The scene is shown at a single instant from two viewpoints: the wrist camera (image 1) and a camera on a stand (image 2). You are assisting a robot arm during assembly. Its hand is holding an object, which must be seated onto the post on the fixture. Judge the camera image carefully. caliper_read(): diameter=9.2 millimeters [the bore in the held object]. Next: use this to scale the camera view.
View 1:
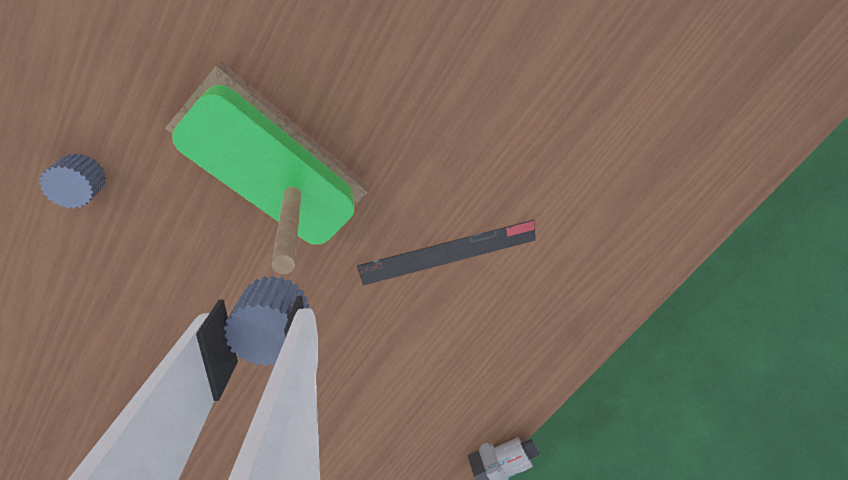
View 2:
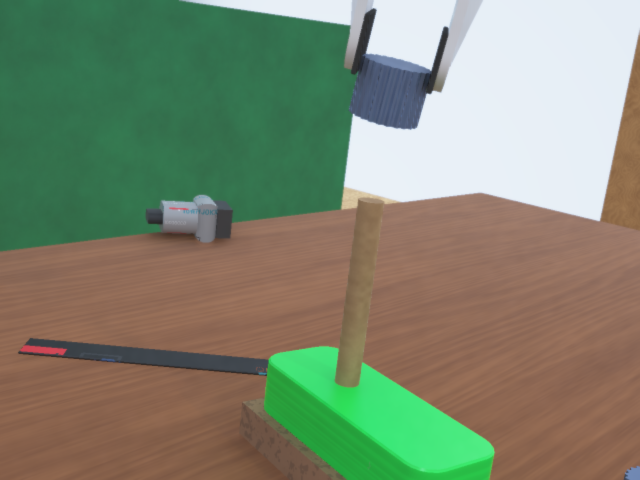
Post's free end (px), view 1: (283, 264)
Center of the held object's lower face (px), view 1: (275, 305)
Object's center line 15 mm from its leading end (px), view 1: (264, 330)
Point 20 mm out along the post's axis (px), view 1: (279, 295)
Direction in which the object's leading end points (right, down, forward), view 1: [-0.05, -0.41, 0.91]
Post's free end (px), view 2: (371, 200)
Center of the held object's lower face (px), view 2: (383, 118)
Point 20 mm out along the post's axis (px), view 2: (379, 141)
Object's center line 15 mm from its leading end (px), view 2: (395, 72)
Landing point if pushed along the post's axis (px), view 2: (371, 201)
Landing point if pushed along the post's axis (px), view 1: (281, 261)
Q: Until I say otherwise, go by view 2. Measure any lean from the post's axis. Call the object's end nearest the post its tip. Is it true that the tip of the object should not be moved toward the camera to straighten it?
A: No
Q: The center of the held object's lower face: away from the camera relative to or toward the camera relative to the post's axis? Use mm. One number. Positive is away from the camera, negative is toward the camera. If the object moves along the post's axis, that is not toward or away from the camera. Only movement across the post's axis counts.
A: -2
